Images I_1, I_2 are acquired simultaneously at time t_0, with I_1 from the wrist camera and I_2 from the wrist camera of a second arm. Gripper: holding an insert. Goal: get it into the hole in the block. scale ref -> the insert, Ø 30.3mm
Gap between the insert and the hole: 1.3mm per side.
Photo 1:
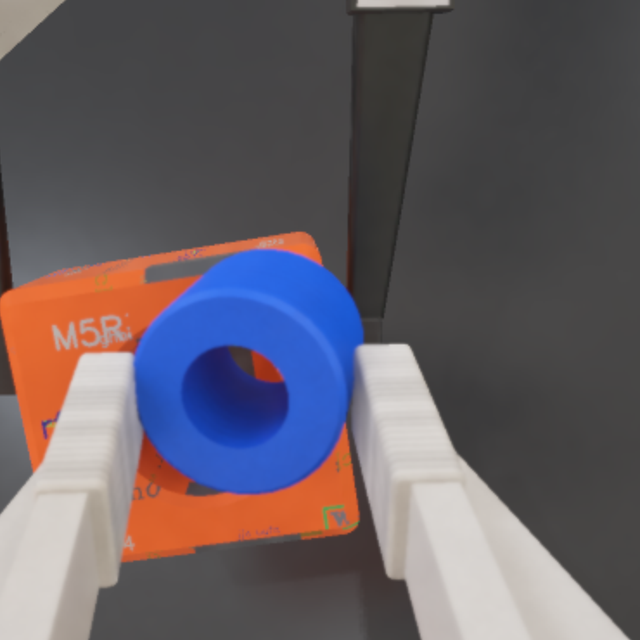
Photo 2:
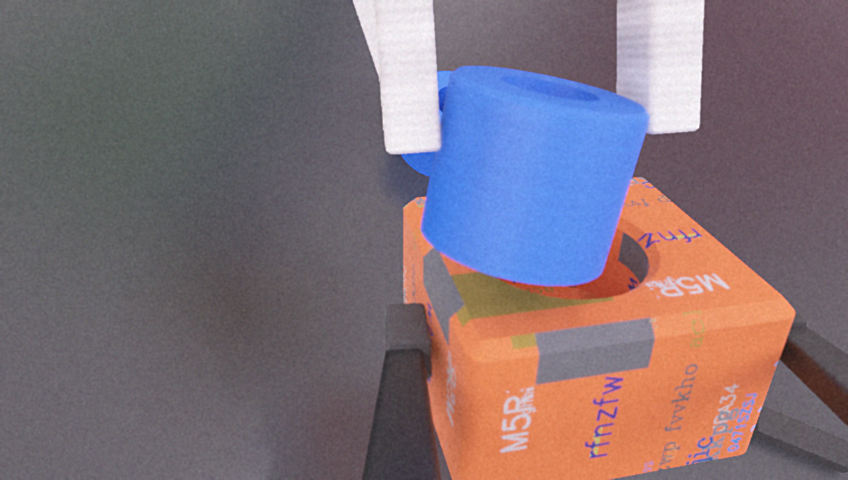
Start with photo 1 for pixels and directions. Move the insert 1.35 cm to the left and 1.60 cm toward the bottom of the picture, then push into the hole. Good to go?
No. Tilt the insert's back end 10° to the right and 7° toward the top of the picture, pivoting on its leading end. Then make that move, and slide it straight in.
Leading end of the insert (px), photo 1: (270, 339)
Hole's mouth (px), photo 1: (196, 413)
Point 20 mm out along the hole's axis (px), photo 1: (182, 449)
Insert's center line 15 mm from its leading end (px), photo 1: (250, 370)
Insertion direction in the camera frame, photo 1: [0.06, -0.17, 0.98]
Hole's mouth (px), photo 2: (562, 244)
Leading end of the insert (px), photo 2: (511, 242)
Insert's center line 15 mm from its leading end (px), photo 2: (533, 154)
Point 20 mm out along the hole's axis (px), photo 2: (575, 148)
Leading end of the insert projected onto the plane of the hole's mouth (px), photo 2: (506, 294)
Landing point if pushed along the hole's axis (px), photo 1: (271, 327)

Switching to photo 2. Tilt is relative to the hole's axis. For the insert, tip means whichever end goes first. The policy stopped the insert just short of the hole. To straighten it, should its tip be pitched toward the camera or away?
Its tip should be pitched away from the camera.

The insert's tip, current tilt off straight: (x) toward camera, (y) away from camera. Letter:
x
